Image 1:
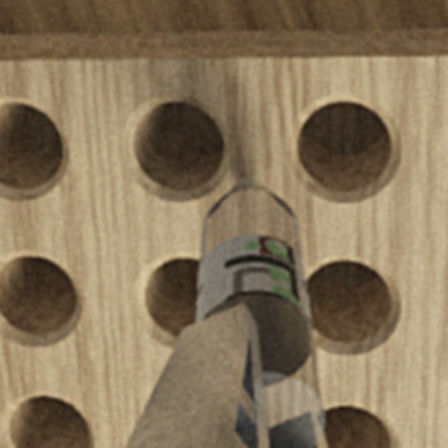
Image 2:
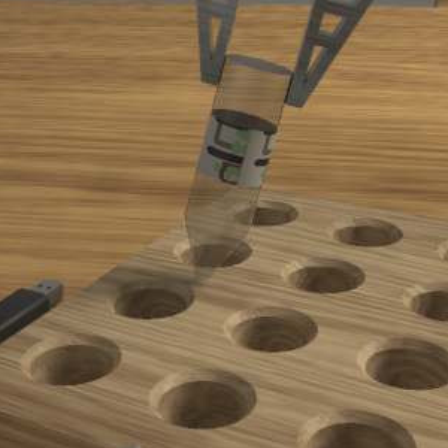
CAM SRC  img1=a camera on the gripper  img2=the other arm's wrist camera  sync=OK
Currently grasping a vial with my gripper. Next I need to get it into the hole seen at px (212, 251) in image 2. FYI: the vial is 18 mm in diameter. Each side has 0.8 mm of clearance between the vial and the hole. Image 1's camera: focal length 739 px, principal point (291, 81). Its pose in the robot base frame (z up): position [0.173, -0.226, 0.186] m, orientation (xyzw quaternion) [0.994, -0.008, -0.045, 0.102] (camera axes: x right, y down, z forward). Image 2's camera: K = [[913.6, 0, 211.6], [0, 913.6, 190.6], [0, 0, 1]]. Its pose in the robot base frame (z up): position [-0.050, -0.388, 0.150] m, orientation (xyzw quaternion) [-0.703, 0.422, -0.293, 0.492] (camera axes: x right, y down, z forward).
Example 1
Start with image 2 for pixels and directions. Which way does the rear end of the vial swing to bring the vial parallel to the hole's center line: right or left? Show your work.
Tip at (202, 275)
50 mm back along its center line: (249, 102)
If it were straight, that would be at (201, 98)
The difference has a component of 48.1 px right
At about 3.88 px/mm, that's 48.1 / 3.88 = 12.4 mm
Its rear end leans asin(12.4 / 50) = 14° that way, so its tip points left
Answer: Left
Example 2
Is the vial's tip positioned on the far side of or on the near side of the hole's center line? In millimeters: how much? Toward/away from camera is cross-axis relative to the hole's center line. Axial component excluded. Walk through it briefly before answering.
Image 2: tip at (202, 275), hole at (212, 251)
Image 1: tip at (248, 186), hole at (344, 149)
Let g be the gap along the axis, d the offset away from image 2's camera, and s the offset to the right in image 2
s ≈ -3.0 mm
In image 2 it looks -6.8 mm out along the axis: 0.91 g + 0.4 d = -6.8
In image 1 it looks -19.2 mm across the axis (right is positive): 0.84 d + 0.54 s = -19.2
Solving: g = 1.7 mm, d = -20.9 mm
Answer: Near side, 20.9 mm
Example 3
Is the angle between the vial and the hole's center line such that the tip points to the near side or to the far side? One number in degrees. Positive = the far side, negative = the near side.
-2
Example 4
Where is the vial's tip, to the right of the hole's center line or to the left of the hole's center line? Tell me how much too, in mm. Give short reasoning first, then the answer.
Tip at (202, 275), hole at (212, 251)
Gap along the axis ≈ 1.8 mm
Pushed straight in, it lands at (202, 281)
Its miss has a component of 10.3 px left
Scale that way ≈ 3.49 px/mm
Offset = 10.3 / 3.49 = 3.0 mm
Answer: Left, 3.0 mm
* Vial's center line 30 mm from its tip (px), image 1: (252, 278)
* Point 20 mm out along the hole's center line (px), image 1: (342, 182)
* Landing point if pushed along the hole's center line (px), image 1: (250, 183)
